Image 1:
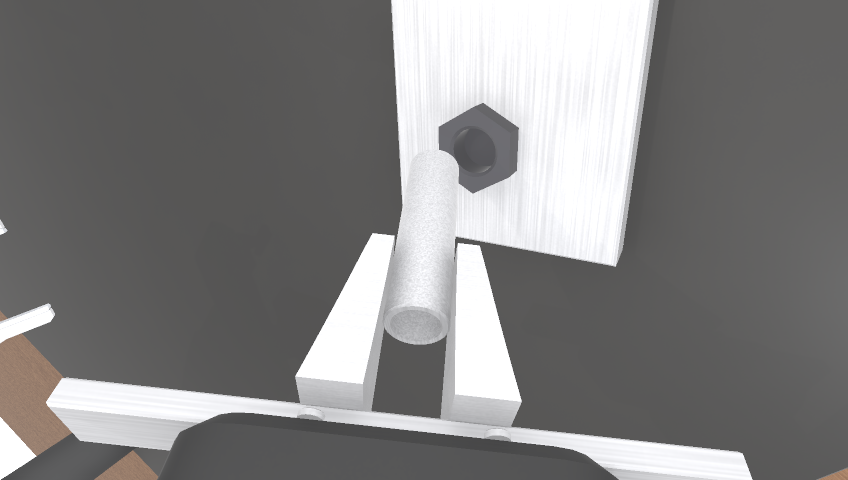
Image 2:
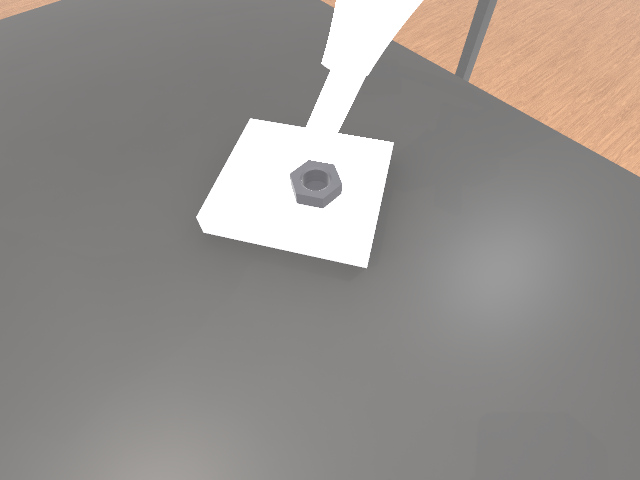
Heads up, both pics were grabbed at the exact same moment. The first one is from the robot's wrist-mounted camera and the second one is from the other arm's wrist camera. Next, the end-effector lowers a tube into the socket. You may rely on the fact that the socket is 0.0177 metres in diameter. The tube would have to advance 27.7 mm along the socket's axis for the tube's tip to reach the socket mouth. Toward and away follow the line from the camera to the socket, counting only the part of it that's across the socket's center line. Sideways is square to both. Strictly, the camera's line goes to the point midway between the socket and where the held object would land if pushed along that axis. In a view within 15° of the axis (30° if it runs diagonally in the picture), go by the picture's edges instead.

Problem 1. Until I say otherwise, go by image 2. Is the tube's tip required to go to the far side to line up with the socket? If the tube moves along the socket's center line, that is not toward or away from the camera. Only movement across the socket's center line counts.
yes
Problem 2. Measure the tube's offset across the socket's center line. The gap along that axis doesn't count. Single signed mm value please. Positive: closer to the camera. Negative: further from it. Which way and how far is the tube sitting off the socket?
2.4
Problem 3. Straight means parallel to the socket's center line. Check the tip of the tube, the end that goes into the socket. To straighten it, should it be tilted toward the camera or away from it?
Away from it
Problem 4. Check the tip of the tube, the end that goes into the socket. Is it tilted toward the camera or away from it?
Toward the camera
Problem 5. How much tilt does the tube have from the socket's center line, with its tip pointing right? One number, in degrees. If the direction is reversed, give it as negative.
-25
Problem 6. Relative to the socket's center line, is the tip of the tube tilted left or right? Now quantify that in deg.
left, 25 deg
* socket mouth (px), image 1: (473, 151)
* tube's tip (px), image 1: (434, 170)
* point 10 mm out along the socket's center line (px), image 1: (462, 158)
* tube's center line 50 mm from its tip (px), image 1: (421, 279)
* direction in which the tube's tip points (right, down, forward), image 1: [0.07, -0.69, 0.72]
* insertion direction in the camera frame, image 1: [0.46, -0.38, 0.80]
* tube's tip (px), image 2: (313, 148)
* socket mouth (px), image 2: (315, 178)
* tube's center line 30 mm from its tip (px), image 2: (336, 99)
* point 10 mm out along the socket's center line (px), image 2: (315, 167)
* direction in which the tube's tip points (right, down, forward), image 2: [-0.40, 0.71, 0.58]
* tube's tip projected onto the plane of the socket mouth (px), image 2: (314, 181)
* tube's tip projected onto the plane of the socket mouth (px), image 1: (466, 150)
